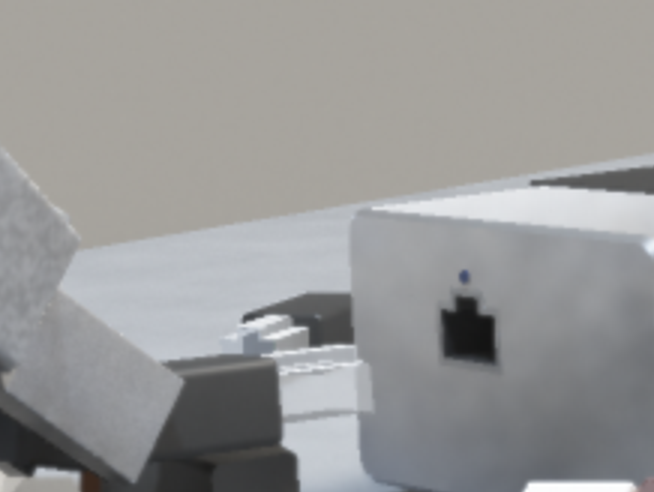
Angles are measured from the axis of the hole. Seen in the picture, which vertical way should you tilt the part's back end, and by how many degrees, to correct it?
Down, 2°

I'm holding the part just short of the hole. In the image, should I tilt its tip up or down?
Up

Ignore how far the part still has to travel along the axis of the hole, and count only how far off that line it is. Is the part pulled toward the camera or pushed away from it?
pulled

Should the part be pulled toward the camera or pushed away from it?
pushed

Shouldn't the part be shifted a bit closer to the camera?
No

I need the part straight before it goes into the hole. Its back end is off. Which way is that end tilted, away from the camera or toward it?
Away from the camera.

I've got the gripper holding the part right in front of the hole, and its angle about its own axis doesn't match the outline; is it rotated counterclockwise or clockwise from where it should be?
It's rotated 5° counterclockwise from where it should be.

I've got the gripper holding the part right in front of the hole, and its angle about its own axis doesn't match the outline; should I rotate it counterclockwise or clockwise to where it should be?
Rotate it 5° clockwise.

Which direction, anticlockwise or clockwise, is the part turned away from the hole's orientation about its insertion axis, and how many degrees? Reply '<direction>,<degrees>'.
anticlockwise,5

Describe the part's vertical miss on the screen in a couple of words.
Too far down

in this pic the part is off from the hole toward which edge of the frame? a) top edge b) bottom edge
b
